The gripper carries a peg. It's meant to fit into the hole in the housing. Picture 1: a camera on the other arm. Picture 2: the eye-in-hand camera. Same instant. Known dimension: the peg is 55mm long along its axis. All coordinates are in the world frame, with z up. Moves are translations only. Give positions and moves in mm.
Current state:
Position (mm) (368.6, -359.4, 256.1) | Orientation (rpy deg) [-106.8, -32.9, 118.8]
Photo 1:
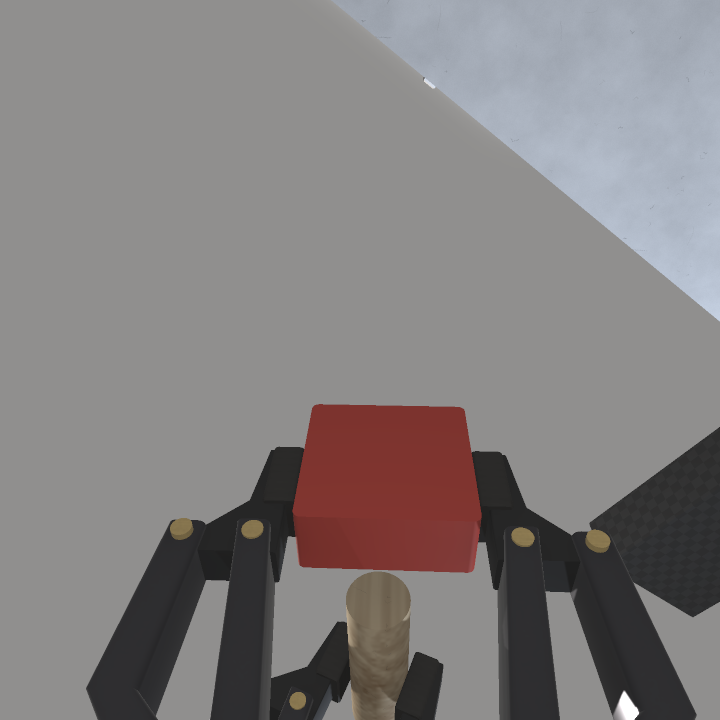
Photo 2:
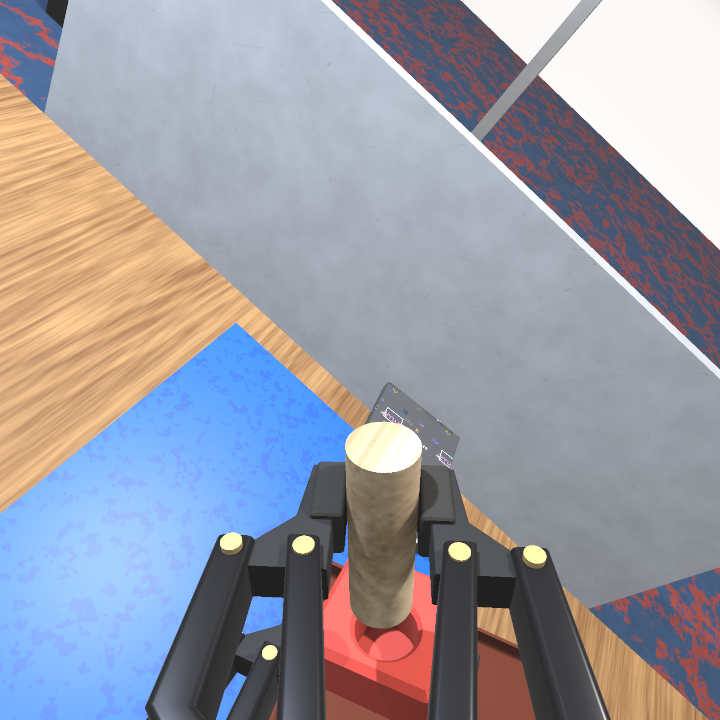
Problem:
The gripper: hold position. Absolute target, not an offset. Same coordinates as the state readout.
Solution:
(368.6, -359.4, 256.1)
